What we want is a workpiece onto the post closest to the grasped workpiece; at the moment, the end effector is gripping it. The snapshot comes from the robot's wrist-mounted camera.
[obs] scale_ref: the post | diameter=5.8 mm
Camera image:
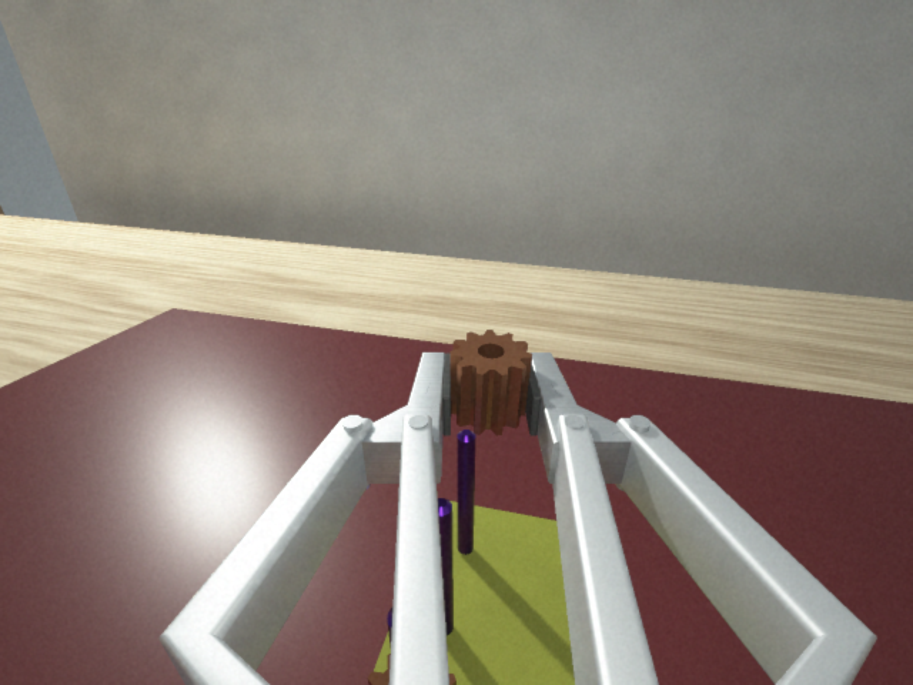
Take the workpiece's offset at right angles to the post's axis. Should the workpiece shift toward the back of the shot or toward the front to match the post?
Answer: Toward the front
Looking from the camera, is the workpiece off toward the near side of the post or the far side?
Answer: Far side
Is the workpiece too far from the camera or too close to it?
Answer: Too far from the camera, by 1.2 mm.
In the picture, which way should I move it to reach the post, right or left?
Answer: left
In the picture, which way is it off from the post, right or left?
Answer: right
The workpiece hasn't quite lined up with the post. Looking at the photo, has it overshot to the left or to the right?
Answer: It has overshot to the right.
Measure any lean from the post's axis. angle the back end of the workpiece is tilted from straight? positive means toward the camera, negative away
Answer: +6°
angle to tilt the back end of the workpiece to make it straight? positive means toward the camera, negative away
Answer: -6°
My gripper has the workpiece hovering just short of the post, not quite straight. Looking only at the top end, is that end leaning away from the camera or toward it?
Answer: Toward the camera.
